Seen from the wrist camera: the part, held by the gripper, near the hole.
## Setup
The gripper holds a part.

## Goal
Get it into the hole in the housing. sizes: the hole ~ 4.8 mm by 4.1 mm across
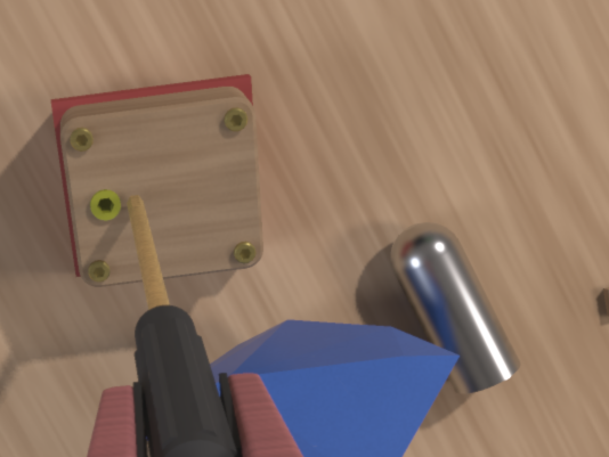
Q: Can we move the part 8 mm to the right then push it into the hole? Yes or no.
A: No. That move goes the wrong way. Shift the part 8 mm to the left. Then push it straight in.
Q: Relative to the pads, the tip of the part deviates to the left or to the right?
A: Left
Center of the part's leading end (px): (134, 201)
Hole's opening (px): (105, 205)
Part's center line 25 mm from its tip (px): (141, 232)
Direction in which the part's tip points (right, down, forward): [-0.05, -0.42, 0.91]
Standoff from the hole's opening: 1 mm
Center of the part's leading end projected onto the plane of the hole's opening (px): (134, 200)
